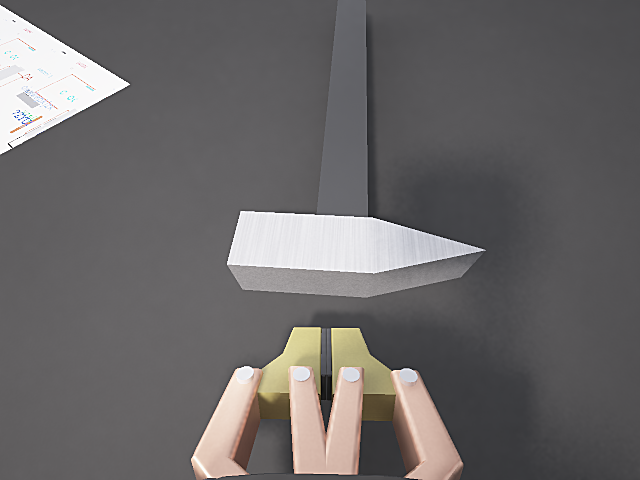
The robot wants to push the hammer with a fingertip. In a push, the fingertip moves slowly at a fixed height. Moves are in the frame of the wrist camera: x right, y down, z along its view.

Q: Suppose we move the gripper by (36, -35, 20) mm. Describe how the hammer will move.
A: It slides, and turns counterclockwise by about 20° (seen from above).

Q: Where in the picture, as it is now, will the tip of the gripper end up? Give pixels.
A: (412, 238)

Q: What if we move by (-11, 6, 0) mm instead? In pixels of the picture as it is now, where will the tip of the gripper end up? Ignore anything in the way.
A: (295, 357)
